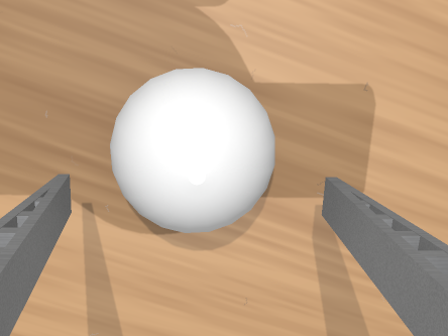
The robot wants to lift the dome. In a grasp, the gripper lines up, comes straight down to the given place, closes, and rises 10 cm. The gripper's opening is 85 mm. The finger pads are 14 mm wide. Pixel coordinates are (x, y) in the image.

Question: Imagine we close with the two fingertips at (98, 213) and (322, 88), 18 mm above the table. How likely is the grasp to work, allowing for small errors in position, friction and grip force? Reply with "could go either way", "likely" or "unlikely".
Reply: could go either way
